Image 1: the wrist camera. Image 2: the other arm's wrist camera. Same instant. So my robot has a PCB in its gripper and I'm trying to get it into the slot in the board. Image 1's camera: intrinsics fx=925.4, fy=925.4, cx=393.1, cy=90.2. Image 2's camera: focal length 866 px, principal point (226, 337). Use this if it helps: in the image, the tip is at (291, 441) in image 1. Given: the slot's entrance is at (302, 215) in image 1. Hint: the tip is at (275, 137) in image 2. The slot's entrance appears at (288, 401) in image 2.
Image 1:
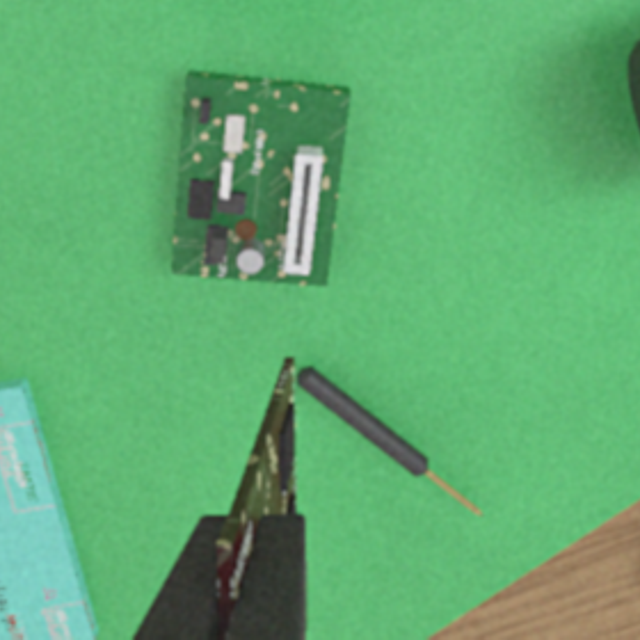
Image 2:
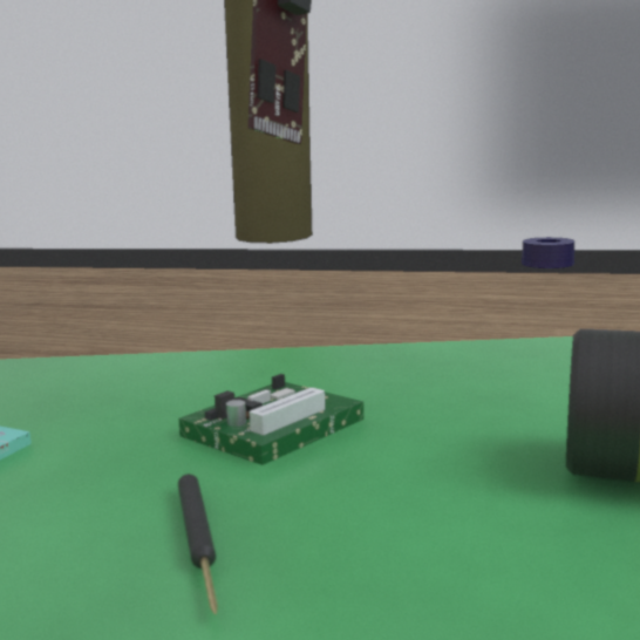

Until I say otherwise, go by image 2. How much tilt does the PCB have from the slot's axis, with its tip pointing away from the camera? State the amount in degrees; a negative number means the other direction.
-14

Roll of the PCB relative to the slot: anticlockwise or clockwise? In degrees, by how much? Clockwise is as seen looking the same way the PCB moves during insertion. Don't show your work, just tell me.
Anticlockwise, 8 deg

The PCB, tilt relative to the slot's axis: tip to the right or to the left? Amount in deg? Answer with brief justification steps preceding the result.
Tip at (275, 137)
30 mm back along its center line: (279, 44)
If it were straight, that would be at (271, 40)
The difference has a component of 7.4 px to the right
At about 3.1 px/mm, that's 7.4 / 3.1 = 2.4 mm
Its rear end leans asin(2.4 / 30) = 5° that way, so its tip points to the left
=> Left, 5 deg
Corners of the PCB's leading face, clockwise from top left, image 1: (285, 356), (294, 356), (297, 525), (287, 526)
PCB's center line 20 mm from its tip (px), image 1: (276, 498)
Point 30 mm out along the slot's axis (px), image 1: (301, 267)
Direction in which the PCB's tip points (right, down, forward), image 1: [0.00, -0.03, 1.00]
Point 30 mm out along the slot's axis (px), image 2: (285, 319)
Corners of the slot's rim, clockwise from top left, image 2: (258, 411), (312, 390), (316, 391), (262, 412)
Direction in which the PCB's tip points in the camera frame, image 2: [-0.04, 1.00, 0.02]
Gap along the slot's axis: 91.6 mm
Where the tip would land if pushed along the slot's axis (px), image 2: (285, 401)
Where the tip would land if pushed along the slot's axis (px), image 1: (300, 218)
